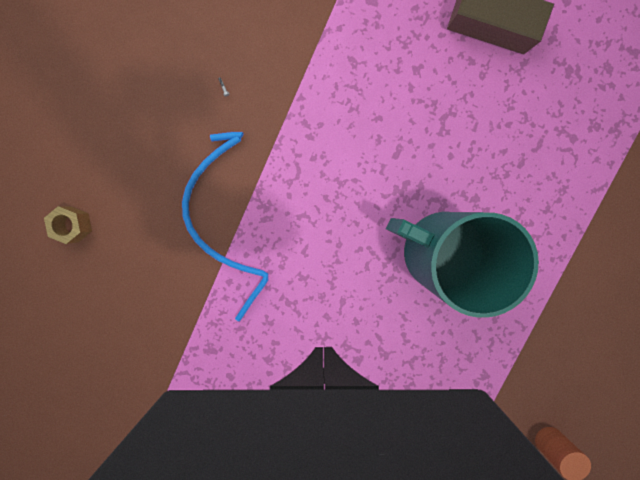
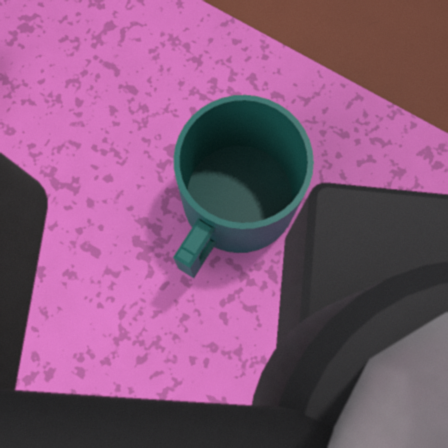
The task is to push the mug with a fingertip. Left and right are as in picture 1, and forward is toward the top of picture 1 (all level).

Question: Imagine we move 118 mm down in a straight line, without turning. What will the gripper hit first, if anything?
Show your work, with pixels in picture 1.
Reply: Path of the gripper's tip: (323, 359) to (323, 298)
Height above the table: 167 mm to 49 mm
Nothing is in the way.
Answer: Nothing
